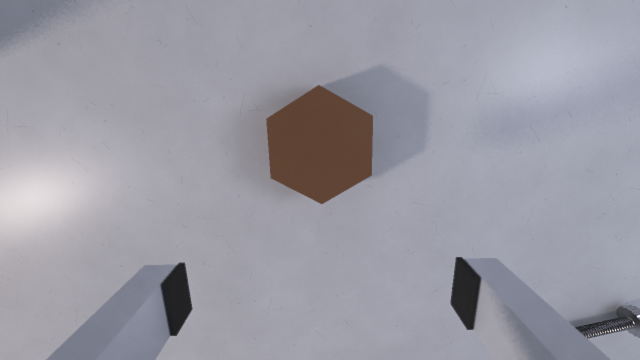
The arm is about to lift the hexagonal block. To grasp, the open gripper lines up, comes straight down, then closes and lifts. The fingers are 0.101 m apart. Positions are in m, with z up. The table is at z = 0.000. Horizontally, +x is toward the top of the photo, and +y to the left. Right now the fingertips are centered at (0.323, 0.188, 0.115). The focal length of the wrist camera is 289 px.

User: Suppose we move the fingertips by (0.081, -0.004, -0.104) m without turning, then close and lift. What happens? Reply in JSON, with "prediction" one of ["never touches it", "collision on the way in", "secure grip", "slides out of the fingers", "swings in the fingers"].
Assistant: {"prediction": "slides out of the fingers"}

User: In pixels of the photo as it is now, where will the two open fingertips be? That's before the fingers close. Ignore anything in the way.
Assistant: (247, 79) and (401, 76)

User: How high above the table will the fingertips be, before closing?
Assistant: 0.011 m

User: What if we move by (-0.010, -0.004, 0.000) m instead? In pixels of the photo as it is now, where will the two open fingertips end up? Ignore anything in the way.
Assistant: (203, 308) and (459, 302)

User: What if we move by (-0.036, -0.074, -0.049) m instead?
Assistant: (360, 285) and (532, 282)

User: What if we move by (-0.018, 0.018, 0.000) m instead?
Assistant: (150, 325) and (402, 320)

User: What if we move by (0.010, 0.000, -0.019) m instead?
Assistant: (205, 238) and (435, 234)
